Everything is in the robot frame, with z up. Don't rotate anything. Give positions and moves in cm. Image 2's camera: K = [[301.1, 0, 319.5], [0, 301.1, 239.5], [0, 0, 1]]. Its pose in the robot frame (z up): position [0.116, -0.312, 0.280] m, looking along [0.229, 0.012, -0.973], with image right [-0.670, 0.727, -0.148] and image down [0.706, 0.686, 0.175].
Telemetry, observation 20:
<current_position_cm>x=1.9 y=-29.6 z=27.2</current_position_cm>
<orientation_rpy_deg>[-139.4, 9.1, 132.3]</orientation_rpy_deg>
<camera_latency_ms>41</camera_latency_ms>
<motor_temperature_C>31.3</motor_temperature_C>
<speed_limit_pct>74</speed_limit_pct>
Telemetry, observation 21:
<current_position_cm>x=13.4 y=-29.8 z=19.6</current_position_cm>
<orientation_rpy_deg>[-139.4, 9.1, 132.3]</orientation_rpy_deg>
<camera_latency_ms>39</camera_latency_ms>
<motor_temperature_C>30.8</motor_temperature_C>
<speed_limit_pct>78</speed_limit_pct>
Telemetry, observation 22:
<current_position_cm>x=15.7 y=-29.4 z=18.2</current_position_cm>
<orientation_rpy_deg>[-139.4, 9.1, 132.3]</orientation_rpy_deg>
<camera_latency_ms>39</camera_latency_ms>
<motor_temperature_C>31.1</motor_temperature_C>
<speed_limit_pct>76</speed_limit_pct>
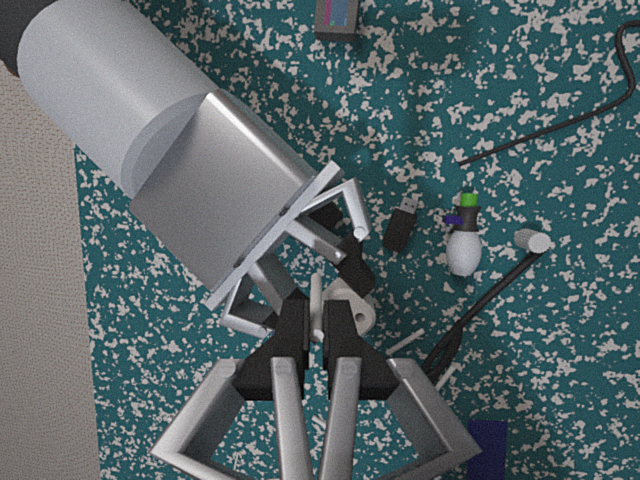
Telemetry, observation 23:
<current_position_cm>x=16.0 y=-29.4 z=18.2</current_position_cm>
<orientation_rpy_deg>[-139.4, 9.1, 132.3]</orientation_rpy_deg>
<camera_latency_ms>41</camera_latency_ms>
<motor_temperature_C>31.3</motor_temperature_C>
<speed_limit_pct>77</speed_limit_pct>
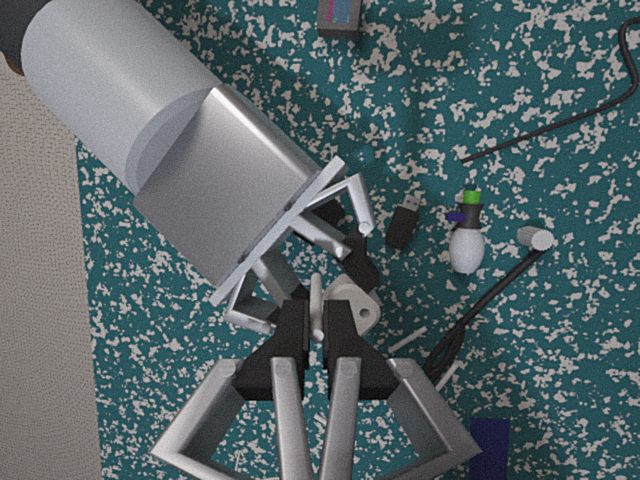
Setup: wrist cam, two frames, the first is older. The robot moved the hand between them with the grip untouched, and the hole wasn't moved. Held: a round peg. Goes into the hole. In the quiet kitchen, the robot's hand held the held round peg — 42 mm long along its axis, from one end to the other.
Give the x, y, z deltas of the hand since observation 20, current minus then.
x=14.1 y=0.2 z=-9.0
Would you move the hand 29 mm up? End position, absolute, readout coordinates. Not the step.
x=16.0 y=-29.4 z=21.1
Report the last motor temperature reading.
31.3 C
